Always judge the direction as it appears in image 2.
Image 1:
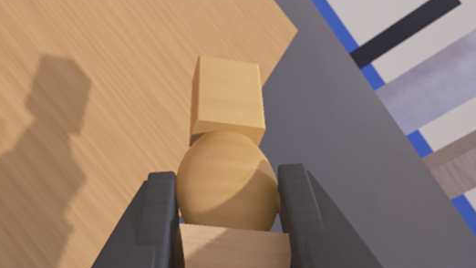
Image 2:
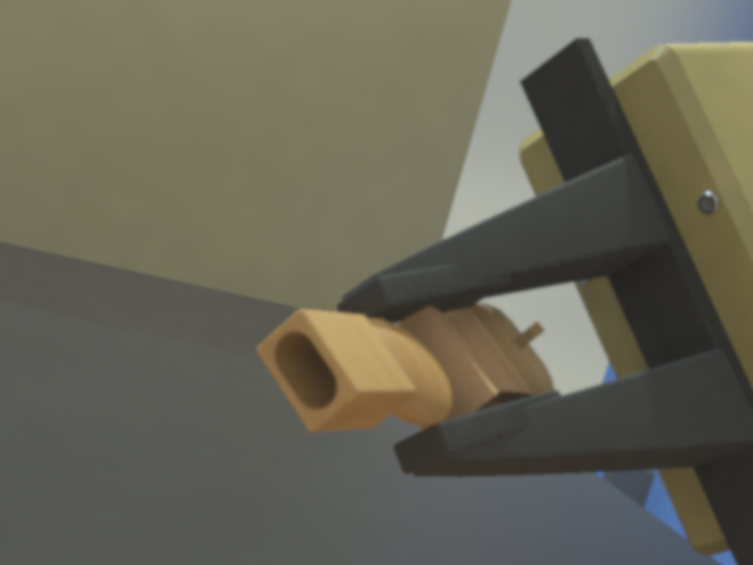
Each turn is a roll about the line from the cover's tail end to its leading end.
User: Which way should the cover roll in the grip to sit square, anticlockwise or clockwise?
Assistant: clockwise

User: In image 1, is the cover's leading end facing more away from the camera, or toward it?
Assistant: away
